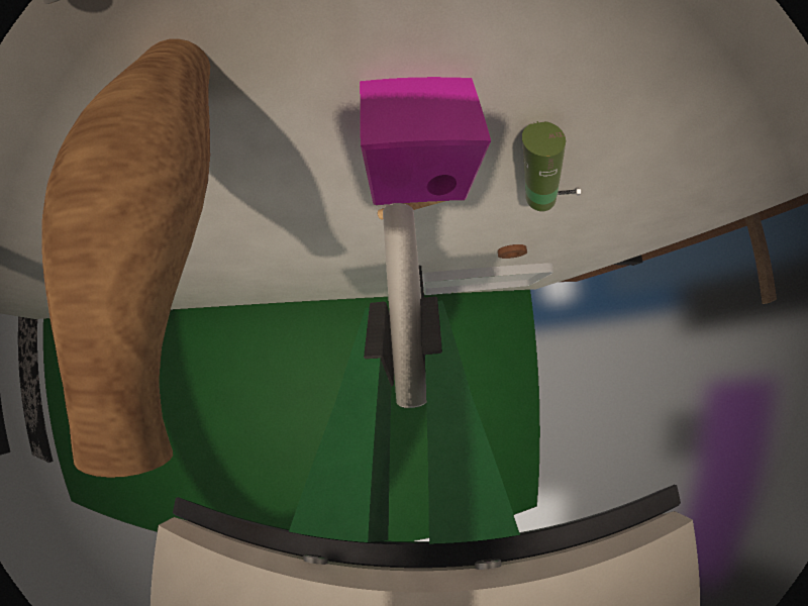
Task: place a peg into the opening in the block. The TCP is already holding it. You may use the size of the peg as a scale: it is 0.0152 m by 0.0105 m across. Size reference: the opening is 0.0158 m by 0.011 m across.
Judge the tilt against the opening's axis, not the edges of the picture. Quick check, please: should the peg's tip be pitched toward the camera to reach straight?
No
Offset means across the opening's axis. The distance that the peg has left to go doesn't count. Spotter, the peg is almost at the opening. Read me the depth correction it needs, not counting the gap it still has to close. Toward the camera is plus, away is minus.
-5.6 mm
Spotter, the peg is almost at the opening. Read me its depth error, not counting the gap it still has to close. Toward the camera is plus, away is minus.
+5.6 mm
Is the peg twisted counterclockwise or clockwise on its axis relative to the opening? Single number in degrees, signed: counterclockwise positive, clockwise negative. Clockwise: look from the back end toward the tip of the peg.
7
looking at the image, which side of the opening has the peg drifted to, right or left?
left
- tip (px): (398, 210)
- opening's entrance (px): (441, 185)
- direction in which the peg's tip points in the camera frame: [-0.08, -0.99, 0.08]
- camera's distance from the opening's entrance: 11.3 cm
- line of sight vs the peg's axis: 68°
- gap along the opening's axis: 11.2 mm
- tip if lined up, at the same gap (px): (445, 212)
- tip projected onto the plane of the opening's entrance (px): (395, 183)
